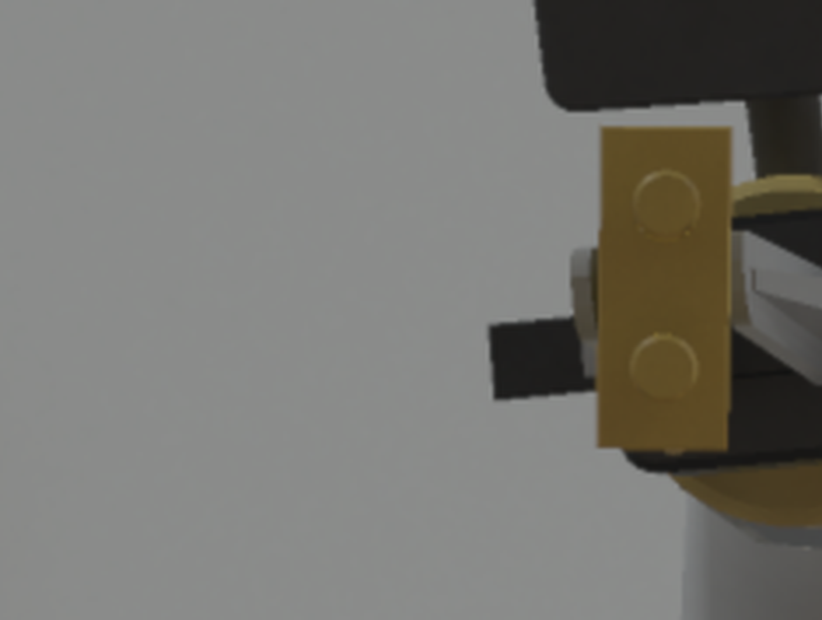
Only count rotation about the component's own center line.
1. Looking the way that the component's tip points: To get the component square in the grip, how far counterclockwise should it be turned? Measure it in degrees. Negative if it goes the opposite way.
-6
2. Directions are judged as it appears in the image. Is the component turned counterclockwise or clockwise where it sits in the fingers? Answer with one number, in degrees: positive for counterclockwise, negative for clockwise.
-6
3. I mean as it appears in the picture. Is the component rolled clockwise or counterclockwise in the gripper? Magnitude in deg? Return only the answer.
6° clockwise
